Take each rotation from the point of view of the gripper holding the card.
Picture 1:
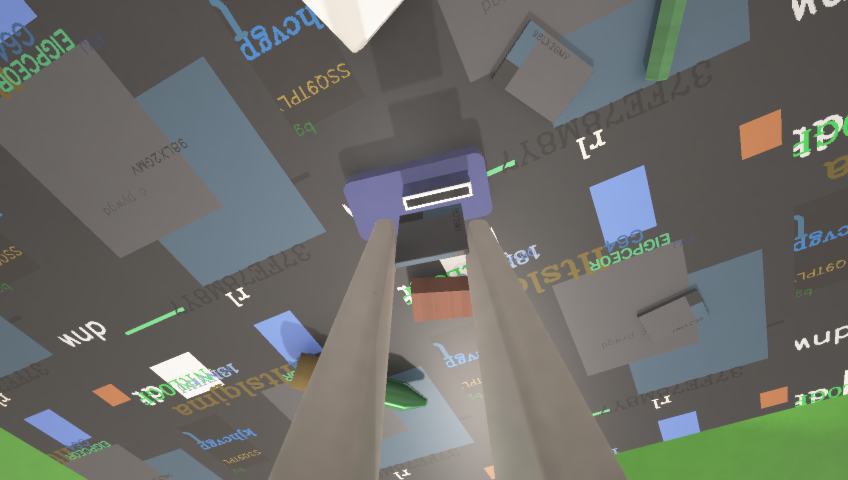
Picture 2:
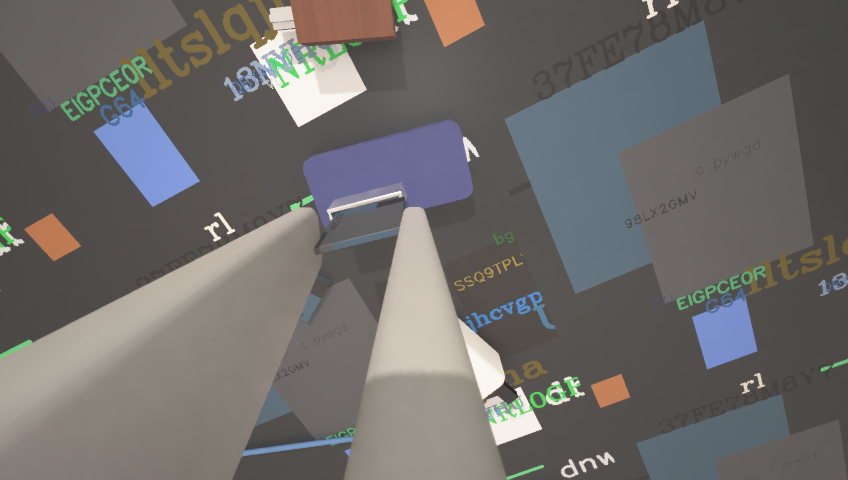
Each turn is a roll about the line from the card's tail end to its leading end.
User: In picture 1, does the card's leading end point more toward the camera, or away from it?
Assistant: away

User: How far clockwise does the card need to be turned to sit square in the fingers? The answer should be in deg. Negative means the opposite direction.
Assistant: 14

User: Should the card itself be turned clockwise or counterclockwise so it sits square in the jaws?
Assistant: clockwise
